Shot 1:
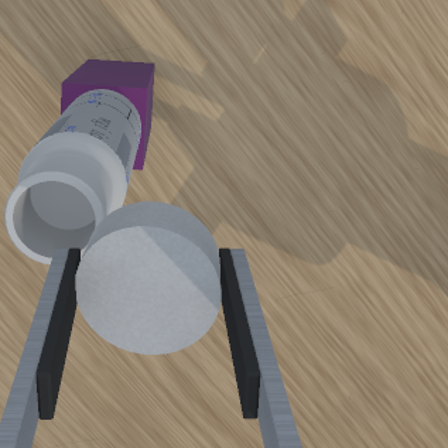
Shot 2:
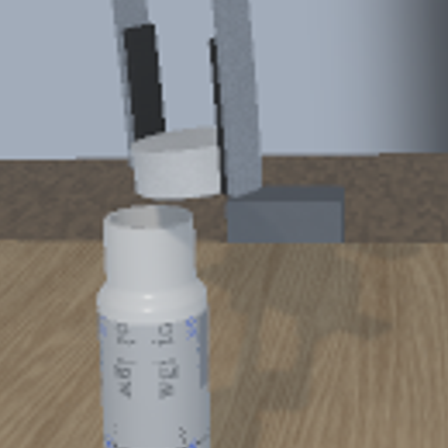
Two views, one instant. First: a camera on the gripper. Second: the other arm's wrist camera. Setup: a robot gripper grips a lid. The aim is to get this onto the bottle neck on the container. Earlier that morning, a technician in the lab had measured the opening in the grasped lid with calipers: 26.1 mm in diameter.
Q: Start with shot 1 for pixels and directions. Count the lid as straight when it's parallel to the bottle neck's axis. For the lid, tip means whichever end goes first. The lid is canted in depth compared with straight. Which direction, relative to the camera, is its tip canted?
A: Toward the camera
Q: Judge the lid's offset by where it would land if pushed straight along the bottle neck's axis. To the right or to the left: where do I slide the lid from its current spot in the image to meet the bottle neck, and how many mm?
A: To the left, 24.9 mm
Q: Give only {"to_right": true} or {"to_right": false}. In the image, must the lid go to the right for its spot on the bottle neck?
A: {"to_right": false}
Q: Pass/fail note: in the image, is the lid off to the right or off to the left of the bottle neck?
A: Off to the right
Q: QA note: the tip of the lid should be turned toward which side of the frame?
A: Left
